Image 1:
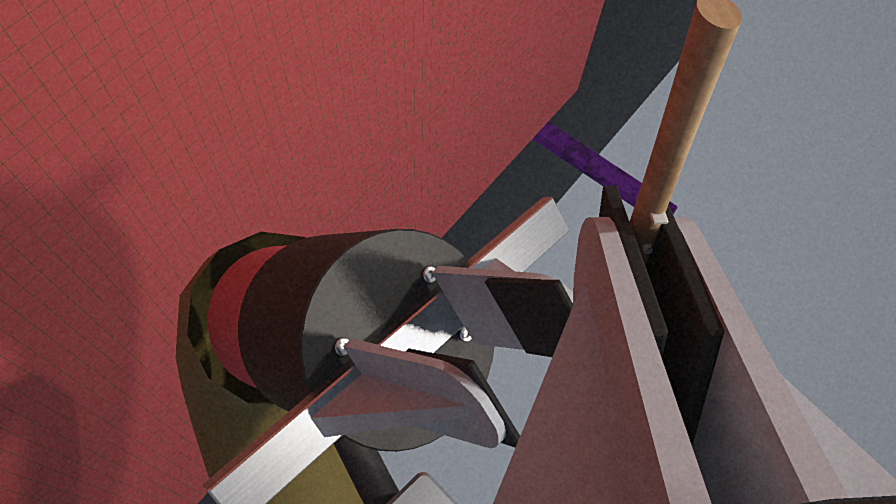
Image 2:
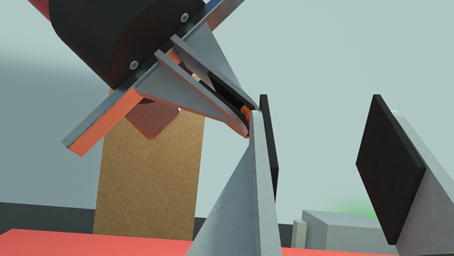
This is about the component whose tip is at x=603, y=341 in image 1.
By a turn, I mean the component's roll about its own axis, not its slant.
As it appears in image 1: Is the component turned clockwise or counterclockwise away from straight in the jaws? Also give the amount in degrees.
counterclockwise, 6 degrees

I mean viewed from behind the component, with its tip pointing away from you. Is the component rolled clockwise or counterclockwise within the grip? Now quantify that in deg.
counterclockwise, 6 degrees

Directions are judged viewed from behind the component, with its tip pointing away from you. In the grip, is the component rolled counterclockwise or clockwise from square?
counterclockwise

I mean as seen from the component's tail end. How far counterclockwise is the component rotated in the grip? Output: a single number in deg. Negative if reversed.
+6
